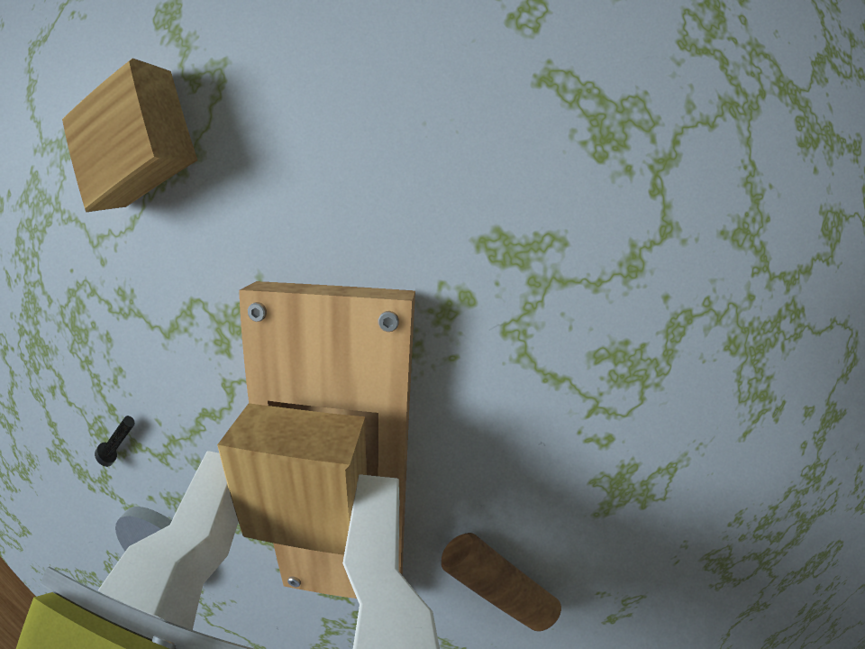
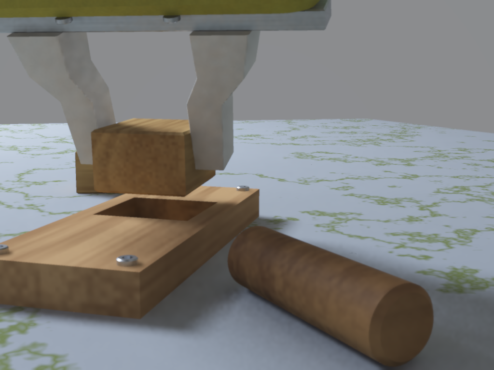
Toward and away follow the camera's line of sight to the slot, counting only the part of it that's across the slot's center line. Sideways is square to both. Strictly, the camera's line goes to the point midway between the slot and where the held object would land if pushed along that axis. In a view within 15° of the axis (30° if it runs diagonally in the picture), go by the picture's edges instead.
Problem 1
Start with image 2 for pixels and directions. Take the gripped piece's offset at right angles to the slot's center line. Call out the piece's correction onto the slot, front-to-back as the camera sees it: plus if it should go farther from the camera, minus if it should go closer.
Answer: -4.5 mm

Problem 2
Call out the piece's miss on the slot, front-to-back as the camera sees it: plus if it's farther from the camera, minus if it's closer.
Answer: +4.5 mm

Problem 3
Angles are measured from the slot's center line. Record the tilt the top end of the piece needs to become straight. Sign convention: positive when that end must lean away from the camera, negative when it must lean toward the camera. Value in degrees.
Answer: 3°

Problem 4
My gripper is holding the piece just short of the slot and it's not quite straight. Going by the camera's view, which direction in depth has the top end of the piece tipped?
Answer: Toward the camera

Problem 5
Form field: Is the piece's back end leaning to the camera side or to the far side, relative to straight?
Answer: The back end leans 3° to the camera side.
